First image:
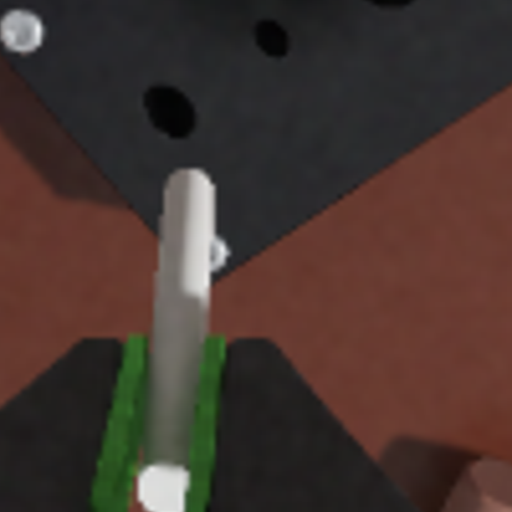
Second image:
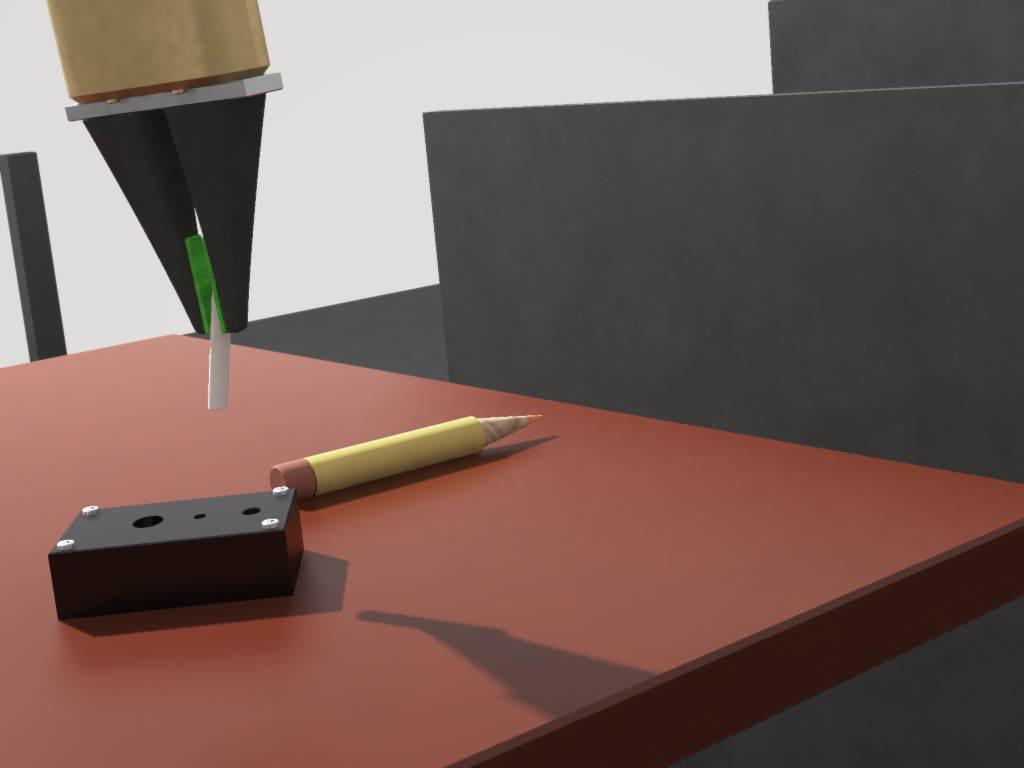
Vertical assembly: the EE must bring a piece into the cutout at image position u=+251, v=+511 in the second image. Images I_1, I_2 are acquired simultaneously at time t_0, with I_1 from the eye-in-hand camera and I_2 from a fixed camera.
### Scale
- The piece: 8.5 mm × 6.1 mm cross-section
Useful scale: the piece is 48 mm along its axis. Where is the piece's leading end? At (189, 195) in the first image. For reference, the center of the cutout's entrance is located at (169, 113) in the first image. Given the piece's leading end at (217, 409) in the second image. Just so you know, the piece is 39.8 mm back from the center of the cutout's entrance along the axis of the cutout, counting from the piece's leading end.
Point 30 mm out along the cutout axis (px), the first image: (144, 190)
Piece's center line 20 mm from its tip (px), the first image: (181, 303)
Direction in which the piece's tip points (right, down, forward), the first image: [0.00, -0.71, 0.71]
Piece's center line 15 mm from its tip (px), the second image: (219, 368)
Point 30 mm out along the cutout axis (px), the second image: (241, 433)
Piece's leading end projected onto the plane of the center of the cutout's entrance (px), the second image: (231, 512)
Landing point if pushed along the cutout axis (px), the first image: (214, 91)
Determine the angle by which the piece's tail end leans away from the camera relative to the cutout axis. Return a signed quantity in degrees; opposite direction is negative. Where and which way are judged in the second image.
13
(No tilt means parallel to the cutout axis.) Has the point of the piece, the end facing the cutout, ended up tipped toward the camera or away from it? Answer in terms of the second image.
Toward the camera
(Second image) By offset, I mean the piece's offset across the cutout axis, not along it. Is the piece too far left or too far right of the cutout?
left
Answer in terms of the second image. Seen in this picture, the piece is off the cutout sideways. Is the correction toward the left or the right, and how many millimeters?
Toward the right, 7 mm
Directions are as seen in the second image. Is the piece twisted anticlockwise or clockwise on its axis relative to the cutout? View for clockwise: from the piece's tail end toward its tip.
Clockwise
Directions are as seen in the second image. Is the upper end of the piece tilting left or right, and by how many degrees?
Right, 9 degrees
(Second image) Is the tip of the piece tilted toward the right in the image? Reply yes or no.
no
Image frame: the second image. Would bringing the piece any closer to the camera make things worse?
No
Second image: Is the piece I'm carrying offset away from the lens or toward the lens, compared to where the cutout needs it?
It's offset away from the lens.
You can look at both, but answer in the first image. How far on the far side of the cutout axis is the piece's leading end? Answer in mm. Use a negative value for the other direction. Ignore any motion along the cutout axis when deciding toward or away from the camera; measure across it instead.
-5
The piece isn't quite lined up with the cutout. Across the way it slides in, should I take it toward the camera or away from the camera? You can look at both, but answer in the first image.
away
